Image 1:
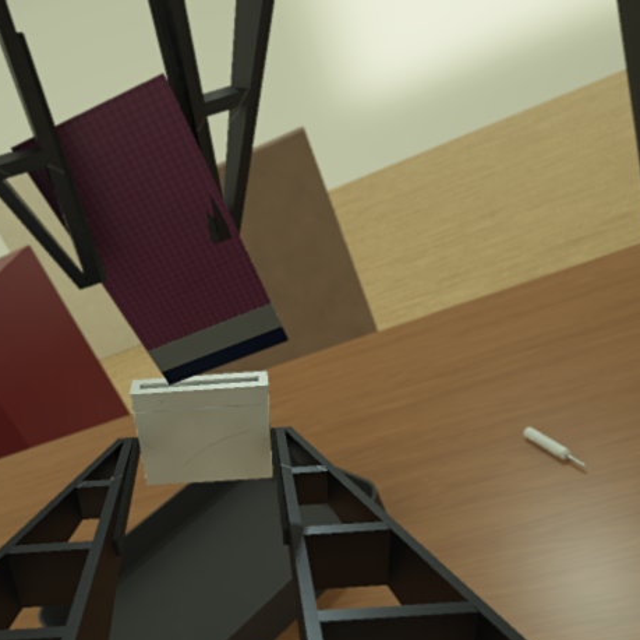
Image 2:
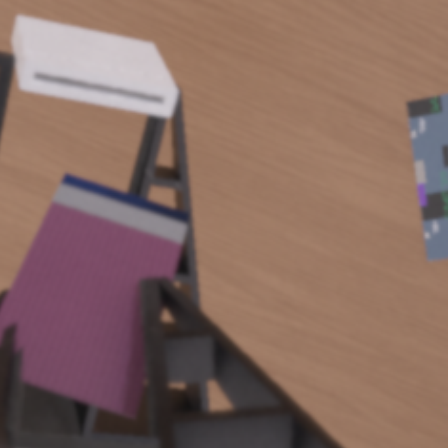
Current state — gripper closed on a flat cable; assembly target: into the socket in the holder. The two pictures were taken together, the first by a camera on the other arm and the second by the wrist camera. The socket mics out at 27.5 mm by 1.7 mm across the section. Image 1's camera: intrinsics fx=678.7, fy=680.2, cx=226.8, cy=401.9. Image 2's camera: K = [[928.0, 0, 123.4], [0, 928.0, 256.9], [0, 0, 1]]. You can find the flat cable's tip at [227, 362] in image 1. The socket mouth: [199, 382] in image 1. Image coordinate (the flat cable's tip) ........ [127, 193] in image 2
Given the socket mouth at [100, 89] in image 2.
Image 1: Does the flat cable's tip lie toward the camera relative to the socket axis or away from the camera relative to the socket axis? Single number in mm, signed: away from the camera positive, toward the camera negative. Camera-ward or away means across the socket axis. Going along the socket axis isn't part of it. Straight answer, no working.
-15.8
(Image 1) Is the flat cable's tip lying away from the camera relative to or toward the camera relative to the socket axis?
Toward
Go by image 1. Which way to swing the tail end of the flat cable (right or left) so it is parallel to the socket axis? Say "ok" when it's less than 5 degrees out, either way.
Right
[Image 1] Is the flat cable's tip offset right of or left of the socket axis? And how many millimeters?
Right, 6.6 mm
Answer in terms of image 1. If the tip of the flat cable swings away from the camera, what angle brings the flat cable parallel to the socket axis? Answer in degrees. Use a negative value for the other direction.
-10
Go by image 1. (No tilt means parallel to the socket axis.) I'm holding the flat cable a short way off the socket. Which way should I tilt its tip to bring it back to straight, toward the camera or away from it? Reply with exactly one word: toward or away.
toward
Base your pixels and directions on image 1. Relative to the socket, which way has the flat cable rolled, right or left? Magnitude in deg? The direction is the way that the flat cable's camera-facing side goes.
Right, 1 degree
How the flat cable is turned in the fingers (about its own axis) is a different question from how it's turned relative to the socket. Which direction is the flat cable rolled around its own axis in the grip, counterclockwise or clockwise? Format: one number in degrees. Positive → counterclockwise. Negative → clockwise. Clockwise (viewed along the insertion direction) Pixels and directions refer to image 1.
-18
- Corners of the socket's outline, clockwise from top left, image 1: [140, 384], [257, 376], [258, 380], [140, 388]
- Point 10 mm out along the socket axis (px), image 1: [194, 344]
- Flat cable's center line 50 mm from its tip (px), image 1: [101, 140]
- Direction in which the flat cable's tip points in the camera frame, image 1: [0.39, 0.65, 0.65]
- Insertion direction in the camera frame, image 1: [0.08, 0.83, 0.55]
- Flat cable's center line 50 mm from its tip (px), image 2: [62, 369]
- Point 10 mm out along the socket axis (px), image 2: [107, 109]
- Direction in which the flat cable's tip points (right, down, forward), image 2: [0.21, -0.61, 0.76]
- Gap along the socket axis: 13.7 mm
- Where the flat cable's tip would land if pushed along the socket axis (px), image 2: [117, 162]
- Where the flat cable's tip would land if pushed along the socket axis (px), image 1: [232, 418]
